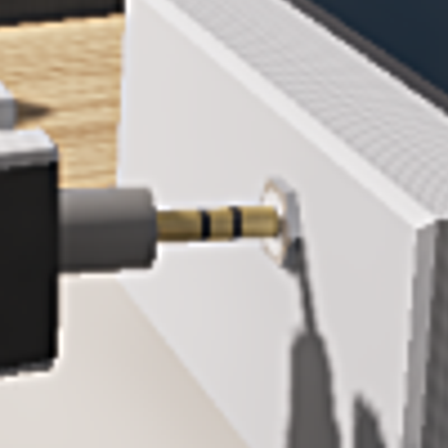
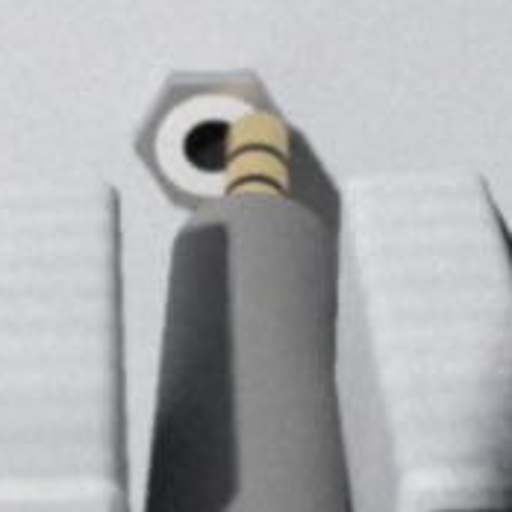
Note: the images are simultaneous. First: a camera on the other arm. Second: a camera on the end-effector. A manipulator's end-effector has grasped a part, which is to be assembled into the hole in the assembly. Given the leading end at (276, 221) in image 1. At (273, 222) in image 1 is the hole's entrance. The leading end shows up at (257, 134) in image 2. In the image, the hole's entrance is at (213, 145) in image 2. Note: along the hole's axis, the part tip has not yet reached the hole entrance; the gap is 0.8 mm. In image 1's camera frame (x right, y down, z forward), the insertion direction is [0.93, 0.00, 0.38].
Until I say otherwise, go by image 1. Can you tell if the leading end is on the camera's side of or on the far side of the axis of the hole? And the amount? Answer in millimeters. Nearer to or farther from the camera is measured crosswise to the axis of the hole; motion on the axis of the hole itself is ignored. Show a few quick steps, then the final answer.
Image 1: leading end at (276, 221), hole at (273, 222)
Image 2: leading end at (257, 134), hole at (213, 145)
Let g be the gap along the axis, d the offset away from image 1's camera, and s the offset downward in image 1
s ≈ -0.1 mm
In image 1 it looks -0.3 mm out along the axis: 0.93 g + 0.36 d = -0.3
In image 2 it looks 2.6 mm across the axis (right is positive): -0.95 d + 0.32 s = 2.6
Solving: g = 0.7 mm, d = -2.8 mm
So: camera's side, 2.8 mm
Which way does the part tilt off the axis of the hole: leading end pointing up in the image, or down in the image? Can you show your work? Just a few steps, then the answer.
Leading end at (276, 221)
20 mm back along its center line: (90, 230)
If it were straight, that would be at (94, 237)
The difference has a component of 7.5 px up in the image
At about 10.01 px/mm, that's 7.5 / 10.01 = 0.7 mm
Its back end leans asin(0.7 / 20) = 2° that way, so its leading end points down in the image
So: down
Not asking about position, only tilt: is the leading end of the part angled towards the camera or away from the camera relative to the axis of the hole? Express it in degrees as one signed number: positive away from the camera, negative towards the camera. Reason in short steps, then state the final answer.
If it were straight, the part would be seen about 69° from end-on
It's seen about 72° from end-on
Its back end leans 72 - 69 = 3° away from the camera, so its leading end points towards the camera
So: -3
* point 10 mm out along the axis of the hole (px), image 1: (185, 230)
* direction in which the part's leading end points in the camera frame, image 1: [0.95, 0.02, 0.31]
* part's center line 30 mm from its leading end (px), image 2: (246, 456)
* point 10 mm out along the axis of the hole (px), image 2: (220, 236)
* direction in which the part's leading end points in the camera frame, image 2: [0.05, -0.46, 0.89]
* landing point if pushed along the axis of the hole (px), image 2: (257, 127)
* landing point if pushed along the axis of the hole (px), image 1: (283, 220)
